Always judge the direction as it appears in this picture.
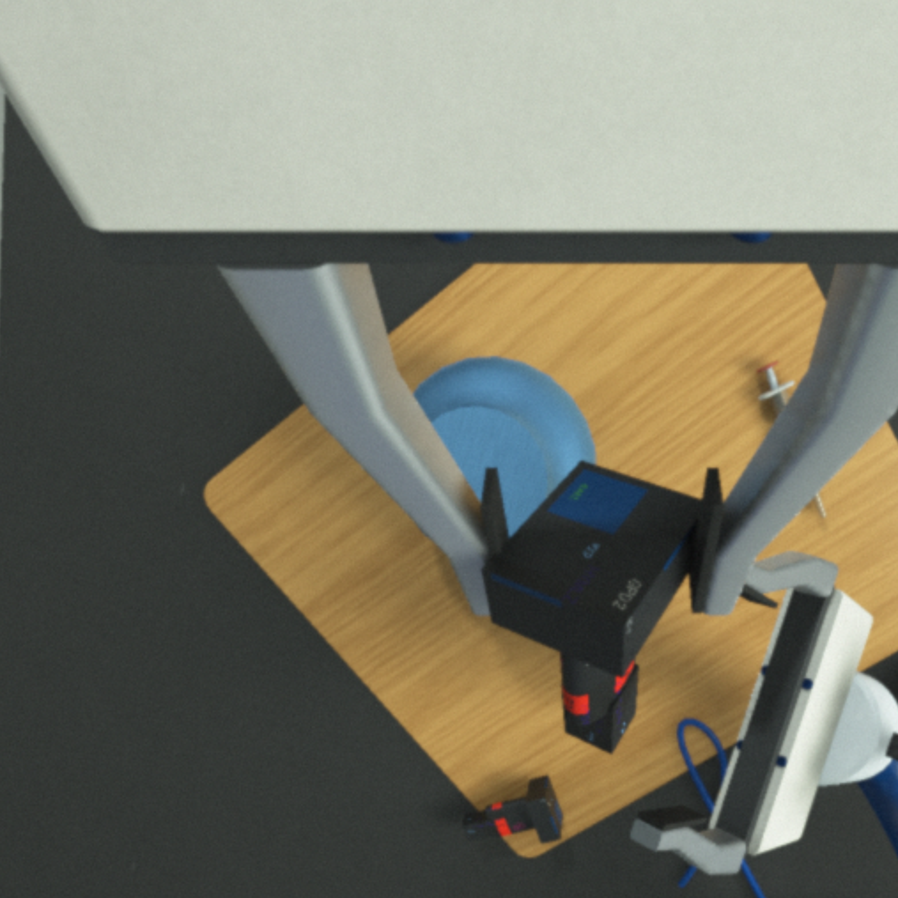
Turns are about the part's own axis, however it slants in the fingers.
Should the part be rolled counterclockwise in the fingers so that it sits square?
yes
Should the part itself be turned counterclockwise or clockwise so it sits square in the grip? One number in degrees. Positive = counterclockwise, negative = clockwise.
28
